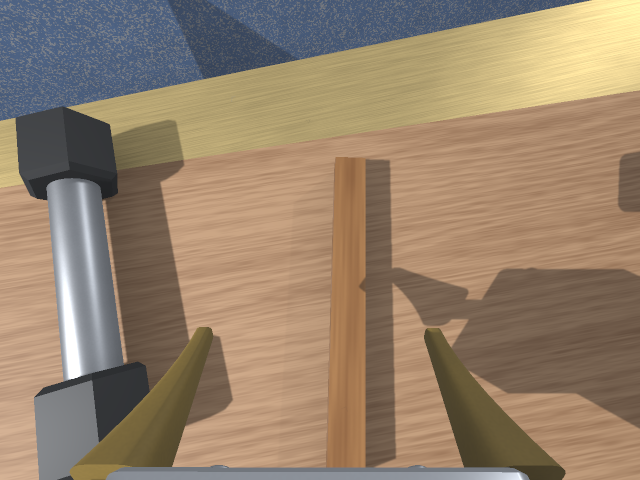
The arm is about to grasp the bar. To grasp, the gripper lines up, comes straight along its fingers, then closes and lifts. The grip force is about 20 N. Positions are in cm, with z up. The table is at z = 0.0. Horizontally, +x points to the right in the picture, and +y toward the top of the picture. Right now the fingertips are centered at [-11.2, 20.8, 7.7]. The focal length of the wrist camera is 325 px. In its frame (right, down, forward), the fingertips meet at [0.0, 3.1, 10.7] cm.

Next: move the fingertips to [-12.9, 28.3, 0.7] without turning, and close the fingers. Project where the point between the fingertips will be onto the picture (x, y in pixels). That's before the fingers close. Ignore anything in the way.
[291, 199]

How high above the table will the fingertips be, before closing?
0.7 cm

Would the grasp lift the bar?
No
